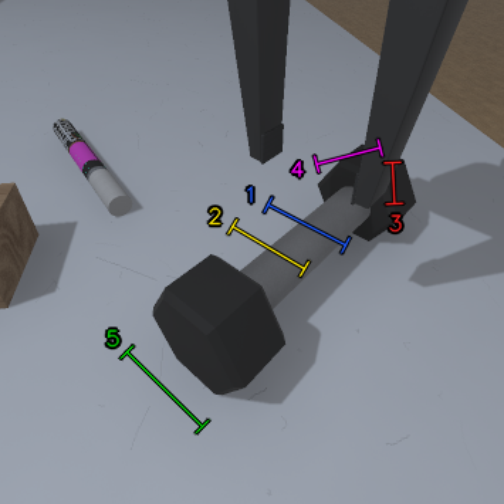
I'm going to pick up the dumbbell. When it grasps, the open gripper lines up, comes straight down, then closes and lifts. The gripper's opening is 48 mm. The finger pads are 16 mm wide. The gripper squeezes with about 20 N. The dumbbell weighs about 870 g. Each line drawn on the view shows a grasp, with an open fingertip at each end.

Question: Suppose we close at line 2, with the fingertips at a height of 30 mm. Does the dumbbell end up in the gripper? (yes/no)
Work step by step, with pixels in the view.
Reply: Open fingertips: [232, 226] and [304, 268]
Way in: clear.
The fingers overlap it by 6 mm from their tips.
They meet a corner or a slope.
That's too steep for friction to hold.
Answer: no
